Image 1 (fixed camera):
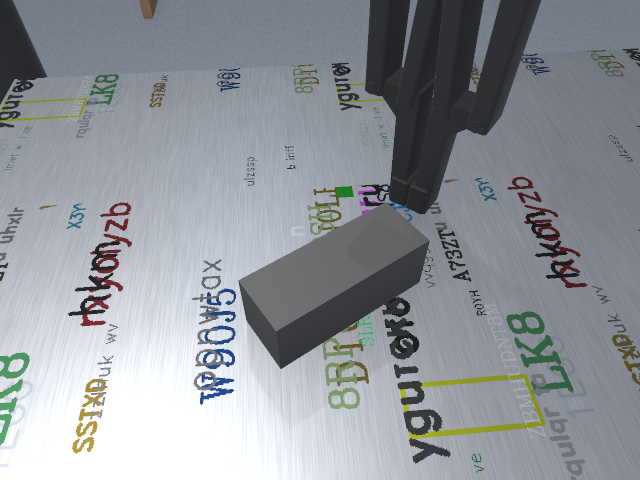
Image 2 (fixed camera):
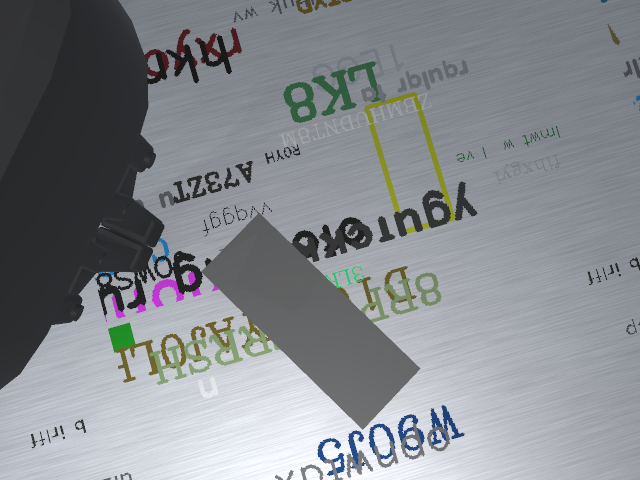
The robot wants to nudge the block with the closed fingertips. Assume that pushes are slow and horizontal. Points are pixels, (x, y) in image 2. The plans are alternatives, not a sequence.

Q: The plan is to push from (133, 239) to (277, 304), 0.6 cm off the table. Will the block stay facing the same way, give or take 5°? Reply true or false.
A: true

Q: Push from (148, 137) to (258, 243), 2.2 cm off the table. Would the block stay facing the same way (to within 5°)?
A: Yes.

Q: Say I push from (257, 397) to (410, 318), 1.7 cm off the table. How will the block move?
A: It slides, and turns counterclockwise by about 55° (seen from above).
